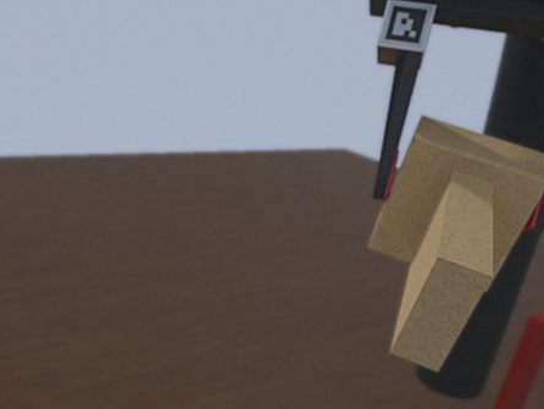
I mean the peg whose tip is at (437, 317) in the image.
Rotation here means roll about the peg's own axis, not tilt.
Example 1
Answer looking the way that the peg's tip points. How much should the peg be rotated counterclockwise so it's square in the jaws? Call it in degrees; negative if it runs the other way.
-8
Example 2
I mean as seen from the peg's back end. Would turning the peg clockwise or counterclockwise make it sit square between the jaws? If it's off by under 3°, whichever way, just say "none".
Clockwise
